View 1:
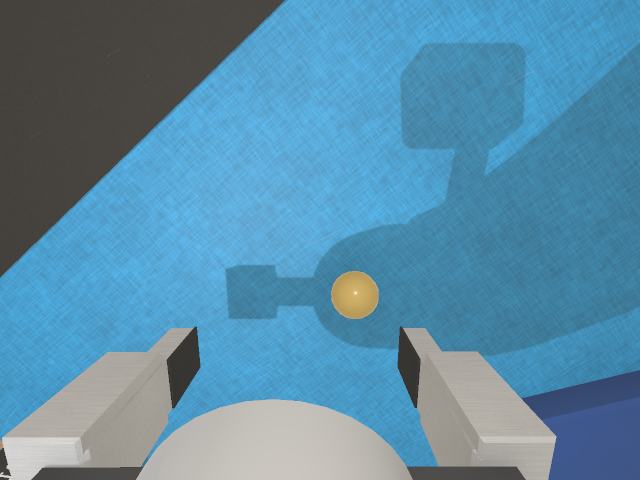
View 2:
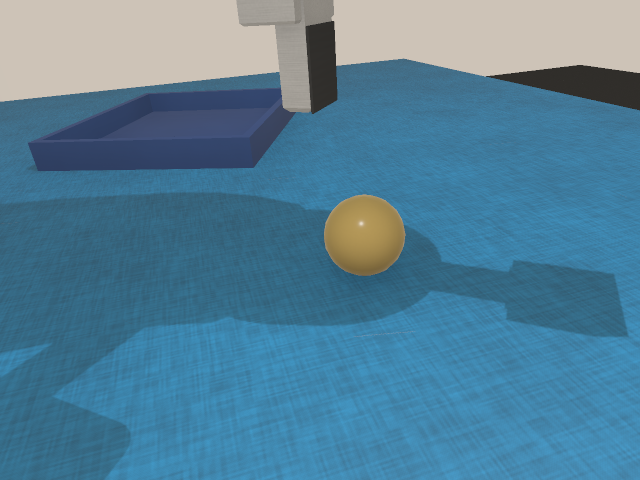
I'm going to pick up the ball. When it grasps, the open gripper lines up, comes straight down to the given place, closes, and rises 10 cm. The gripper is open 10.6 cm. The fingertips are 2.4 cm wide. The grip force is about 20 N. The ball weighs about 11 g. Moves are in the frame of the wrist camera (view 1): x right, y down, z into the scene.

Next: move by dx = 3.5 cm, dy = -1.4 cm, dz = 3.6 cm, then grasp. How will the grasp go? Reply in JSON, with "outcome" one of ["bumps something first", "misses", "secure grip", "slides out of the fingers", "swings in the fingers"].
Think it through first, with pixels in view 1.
Open fingertips: (275, 305) and (437, 305)
Their height above the table: 2.7 cm
Way in: clear.
The fingers overlap it by 0.5 cm from their tips.
They meet a corner or a slope.
That's too steep for friction to hold.
Answer: {"outcome": "slides out of the fingers"}
